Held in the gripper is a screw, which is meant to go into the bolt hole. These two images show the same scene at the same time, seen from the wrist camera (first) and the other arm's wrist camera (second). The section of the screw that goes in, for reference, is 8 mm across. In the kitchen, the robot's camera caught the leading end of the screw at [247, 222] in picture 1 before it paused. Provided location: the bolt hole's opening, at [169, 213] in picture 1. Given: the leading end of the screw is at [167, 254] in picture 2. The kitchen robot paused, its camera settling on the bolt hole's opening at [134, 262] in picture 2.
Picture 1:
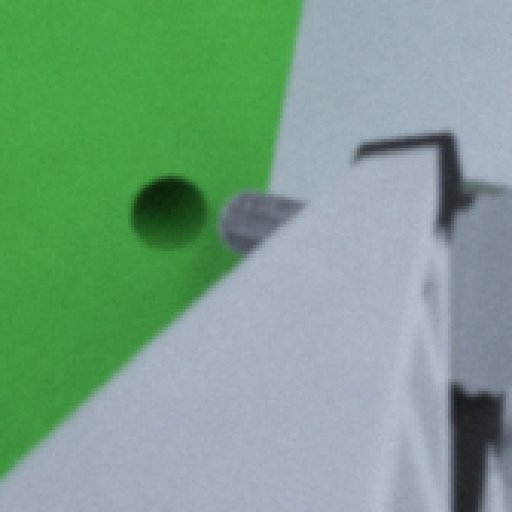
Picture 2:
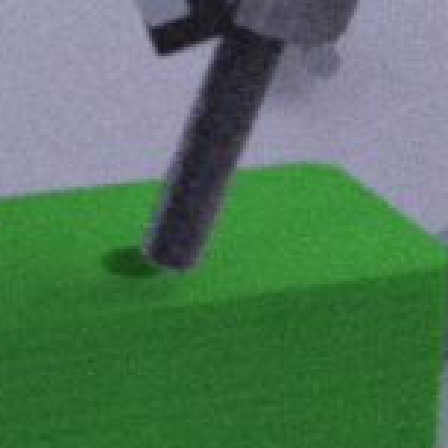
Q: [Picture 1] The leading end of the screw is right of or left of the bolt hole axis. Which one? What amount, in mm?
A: right, 8 mm
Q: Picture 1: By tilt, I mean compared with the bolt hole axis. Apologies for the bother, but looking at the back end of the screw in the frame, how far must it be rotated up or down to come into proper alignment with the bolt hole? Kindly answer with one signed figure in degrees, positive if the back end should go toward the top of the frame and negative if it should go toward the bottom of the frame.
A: -7°
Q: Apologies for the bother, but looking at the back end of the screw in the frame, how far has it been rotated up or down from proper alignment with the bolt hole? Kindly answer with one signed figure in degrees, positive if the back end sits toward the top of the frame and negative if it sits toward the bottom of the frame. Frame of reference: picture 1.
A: +7°
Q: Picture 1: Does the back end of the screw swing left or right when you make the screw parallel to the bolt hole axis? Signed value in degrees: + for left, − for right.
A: 18
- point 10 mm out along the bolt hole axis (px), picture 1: [186, 243]
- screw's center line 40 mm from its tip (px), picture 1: [470, 283]
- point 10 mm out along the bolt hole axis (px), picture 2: [136, 192]
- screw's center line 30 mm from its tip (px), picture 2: [245, 59]
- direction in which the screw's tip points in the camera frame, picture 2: [-0.25, 0.86, 0.45]
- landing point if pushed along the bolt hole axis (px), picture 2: [166, 287]
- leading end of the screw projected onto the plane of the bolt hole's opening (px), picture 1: [237, 209]
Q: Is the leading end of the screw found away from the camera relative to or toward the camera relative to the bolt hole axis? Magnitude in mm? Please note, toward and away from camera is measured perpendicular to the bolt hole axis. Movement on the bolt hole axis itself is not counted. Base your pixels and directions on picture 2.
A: toward, 7 mm
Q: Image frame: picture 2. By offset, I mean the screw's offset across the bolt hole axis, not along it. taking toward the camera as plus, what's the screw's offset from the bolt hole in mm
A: +7 mm
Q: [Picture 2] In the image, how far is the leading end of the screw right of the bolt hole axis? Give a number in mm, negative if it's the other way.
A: 4
